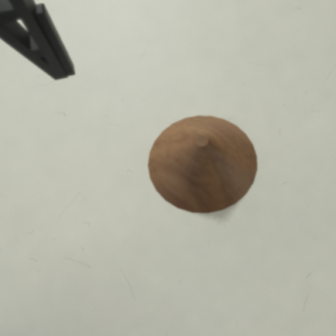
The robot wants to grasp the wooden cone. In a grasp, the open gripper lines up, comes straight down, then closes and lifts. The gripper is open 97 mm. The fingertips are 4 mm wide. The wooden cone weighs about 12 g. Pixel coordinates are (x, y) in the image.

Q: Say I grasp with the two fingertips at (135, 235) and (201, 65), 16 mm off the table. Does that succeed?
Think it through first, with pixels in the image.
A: Way in: clear.
Between the pads: nothing. They close 3 mm short of it.
Answer: No
